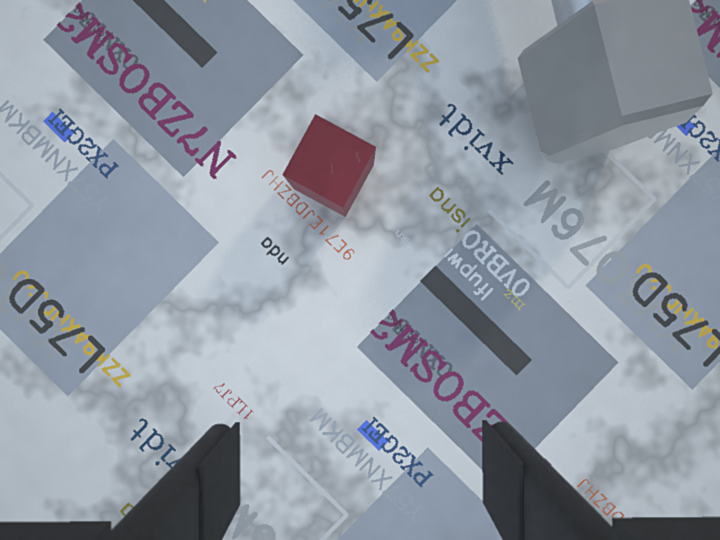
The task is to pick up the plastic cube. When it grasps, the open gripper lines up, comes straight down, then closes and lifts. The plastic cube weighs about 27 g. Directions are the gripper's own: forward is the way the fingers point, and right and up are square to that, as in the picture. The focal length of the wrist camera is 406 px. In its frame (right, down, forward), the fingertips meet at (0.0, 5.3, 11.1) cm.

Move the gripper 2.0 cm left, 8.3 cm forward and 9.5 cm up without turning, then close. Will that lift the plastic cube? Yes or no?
Yes

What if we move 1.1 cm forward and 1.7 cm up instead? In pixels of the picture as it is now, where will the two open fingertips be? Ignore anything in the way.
(250, 389) and (470, 388)

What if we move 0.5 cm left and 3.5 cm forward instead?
(254, 417) and (438, 416)
